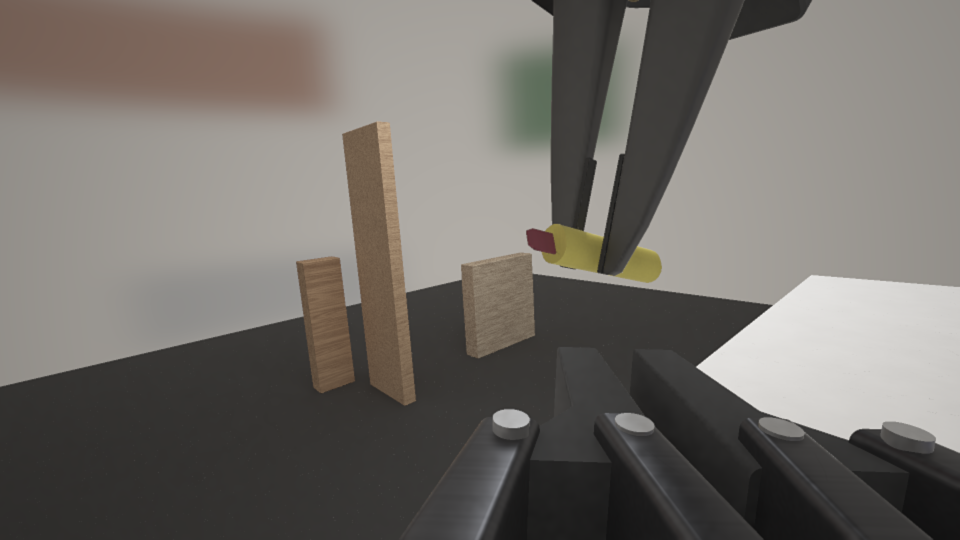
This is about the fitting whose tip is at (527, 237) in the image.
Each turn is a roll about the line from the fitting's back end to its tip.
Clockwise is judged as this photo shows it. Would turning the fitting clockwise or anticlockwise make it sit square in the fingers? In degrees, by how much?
clockwise, 28°

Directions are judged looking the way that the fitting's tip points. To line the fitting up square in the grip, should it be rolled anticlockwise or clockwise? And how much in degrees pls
anticlockwise, 28°

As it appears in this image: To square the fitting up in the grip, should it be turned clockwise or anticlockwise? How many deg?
clockwise, 28°

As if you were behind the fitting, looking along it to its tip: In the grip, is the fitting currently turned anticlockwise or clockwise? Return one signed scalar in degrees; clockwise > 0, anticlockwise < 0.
28
